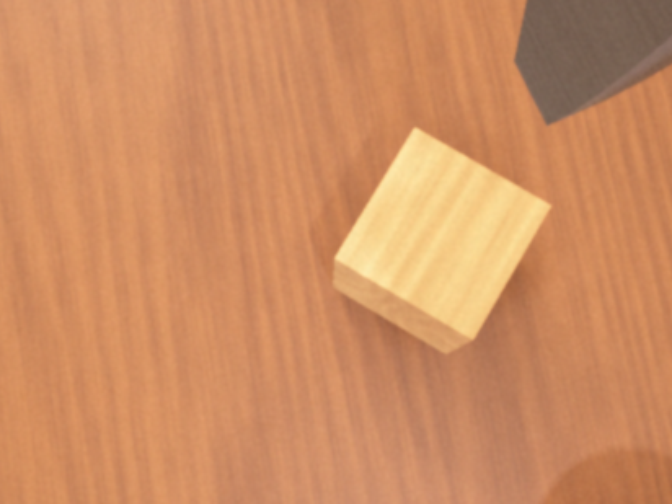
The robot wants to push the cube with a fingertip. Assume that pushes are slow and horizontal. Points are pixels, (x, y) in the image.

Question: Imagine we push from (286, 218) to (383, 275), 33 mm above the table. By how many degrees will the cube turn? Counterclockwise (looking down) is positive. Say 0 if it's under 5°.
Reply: 30
